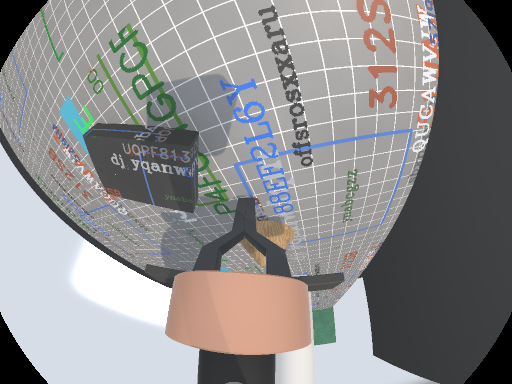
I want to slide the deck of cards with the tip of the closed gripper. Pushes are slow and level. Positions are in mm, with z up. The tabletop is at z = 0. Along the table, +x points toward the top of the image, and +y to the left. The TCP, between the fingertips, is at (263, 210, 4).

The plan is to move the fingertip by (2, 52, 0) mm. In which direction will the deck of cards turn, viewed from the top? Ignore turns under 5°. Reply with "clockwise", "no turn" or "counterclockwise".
clockwise
